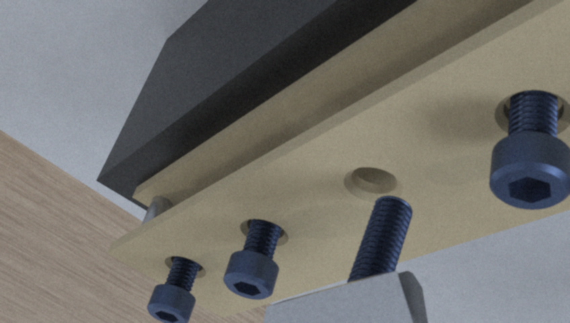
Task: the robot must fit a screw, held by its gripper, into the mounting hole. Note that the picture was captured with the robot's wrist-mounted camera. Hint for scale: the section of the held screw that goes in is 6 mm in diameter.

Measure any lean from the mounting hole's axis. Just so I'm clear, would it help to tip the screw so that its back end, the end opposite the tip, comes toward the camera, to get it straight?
No
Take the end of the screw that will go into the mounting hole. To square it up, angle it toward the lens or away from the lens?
Toward the lens
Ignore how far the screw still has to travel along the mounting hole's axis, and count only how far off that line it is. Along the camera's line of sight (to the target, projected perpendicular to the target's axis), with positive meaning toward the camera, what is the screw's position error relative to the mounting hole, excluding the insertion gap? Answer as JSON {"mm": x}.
{"mm": 1.8}
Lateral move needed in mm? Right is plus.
-3.8 mm
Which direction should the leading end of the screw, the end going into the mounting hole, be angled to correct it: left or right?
left
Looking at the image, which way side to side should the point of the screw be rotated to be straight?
Left
